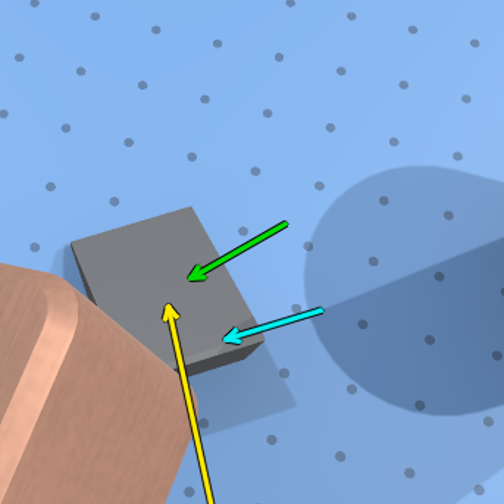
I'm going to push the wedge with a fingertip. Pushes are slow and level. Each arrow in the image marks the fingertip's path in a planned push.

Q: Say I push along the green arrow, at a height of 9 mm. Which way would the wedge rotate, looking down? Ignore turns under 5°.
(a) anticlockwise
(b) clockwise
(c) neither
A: a
